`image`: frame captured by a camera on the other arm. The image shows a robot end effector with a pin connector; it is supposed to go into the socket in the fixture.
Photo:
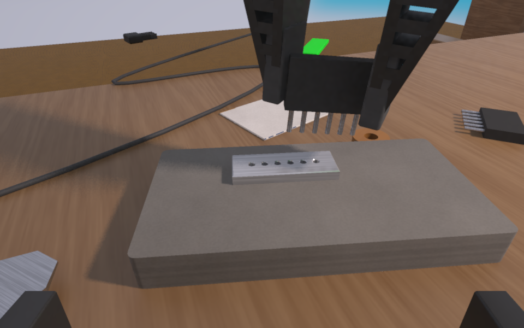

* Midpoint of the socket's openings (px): (284, 162)
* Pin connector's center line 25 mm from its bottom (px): (332, 70)
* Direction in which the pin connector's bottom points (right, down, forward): [-0.07, 0.84, 0.54]
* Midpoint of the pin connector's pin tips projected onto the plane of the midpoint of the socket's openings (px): (318, 152)
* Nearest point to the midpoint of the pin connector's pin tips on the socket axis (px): (284, 142)

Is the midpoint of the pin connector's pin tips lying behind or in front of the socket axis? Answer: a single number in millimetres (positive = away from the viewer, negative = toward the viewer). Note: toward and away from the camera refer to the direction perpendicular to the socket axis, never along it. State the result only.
9.7

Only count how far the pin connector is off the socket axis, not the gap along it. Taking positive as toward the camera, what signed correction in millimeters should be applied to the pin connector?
+9.7 mm

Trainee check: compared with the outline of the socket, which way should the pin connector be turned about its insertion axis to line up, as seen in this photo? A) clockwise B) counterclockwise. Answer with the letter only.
B

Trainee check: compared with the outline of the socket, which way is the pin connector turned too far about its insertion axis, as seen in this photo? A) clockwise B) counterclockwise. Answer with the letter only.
A

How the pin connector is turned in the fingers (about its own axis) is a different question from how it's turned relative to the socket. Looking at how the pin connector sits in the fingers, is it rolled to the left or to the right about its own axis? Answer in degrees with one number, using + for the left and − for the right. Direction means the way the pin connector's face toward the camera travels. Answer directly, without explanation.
-28
